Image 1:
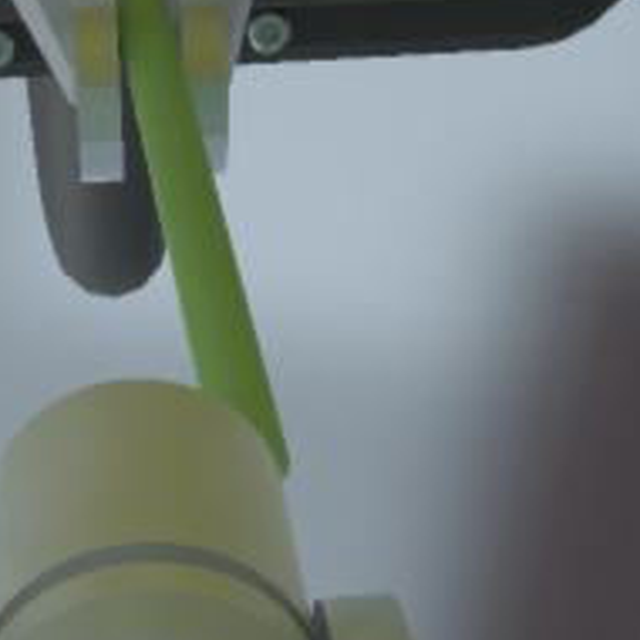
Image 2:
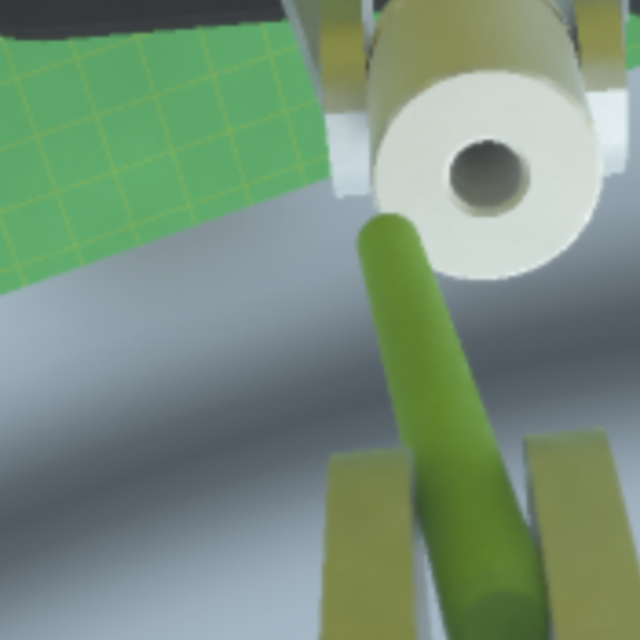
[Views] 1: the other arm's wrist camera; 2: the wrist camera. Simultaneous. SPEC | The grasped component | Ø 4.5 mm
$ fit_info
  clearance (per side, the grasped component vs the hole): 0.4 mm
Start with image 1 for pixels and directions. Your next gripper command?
Tilt the grasped component's tail end 3.1° right and 13.4° farther from the camera, pivoting on its tip. Shift the grasped component 7 mm left and 2 mm closer to the camera. Then push it straight in.

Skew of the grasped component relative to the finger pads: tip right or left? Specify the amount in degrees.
Right, 4.4°
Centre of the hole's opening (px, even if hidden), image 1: (135, 510)
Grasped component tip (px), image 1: (255, 474)
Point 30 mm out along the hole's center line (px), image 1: (122, 305)
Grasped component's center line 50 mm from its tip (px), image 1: (155, 67)
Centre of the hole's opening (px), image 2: (486, 177)
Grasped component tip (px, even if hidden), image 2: (387, 242)
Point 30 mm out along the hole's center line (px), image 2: (517, 392)
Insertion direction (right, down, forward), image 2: [-0.02, -0.55, 0.83]
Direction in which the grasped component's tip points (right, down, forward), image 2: [-0.07, -0.35, 0.94]
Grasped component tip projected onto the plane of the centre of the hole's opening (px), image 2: (386, 205)
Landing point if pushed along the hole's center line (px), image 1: (264, 524)

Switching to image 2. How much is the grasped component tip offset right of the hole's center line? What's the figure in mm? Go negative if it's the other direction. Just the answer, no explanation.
-8

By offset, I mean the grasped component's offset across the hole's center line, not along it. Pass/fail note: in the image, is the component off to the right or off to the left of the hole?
Off to the left
